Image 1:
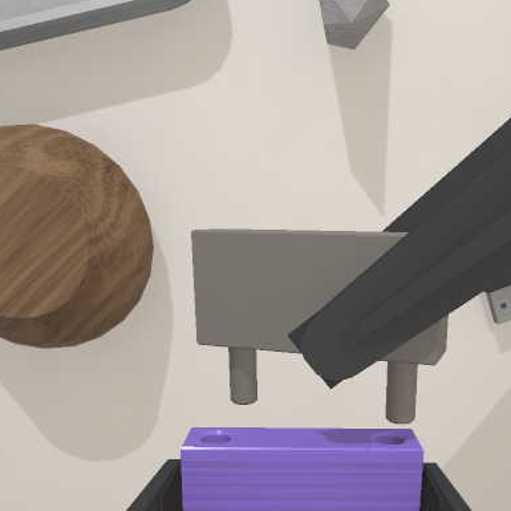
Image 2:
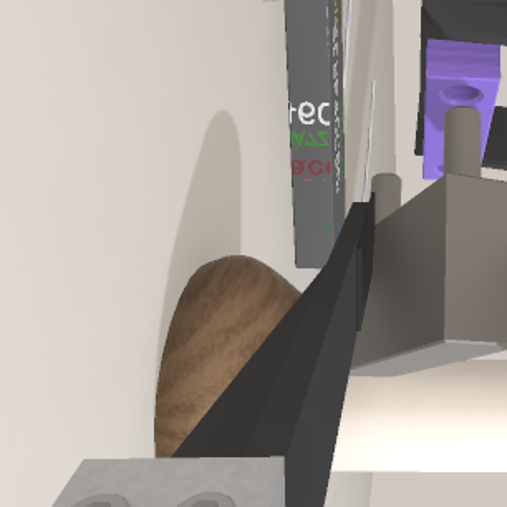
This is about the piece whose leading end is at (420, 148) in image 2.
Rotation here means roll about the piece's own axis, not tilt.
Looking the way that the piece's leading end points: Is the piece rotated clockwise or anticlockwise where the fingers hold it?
clockwise
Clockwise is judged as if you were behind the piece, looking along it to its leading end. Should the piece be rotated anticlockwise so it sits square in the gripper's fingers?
yes
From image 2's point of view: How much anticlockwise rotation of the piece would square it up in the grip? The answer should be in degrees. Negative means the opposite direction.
23
